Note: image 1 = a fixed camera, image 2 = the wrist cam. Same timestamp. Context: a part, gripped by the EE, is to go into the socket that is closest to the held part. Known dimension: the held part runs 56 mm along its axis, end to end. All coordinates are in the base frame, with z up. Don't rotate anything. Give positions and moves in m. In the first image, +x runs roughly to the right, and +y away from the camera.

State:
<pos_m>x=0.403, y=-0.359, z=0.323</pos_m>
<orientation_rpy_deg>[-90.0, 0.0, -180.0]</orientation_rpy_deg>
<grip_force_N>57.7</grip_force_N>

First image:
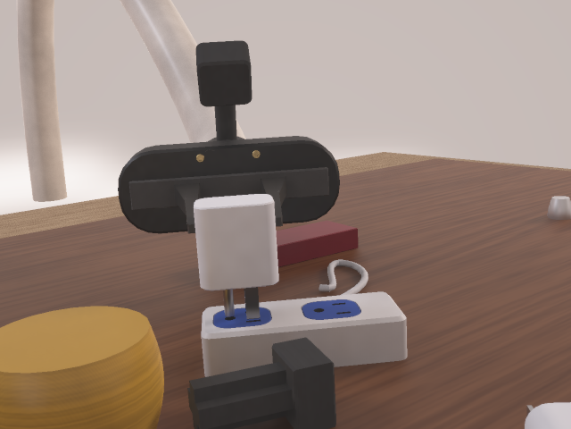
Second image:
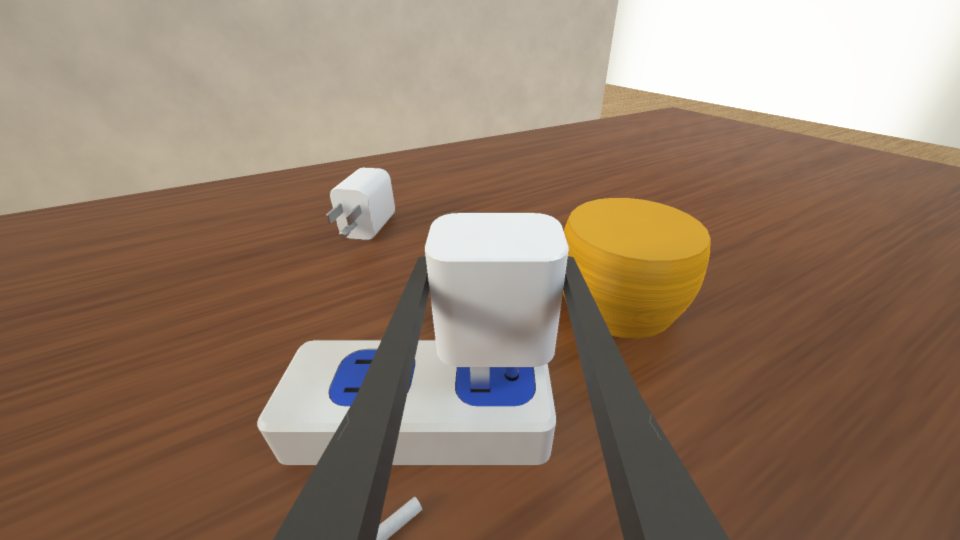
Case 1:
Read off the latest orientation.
[-90.0, 0.0, -180.0]
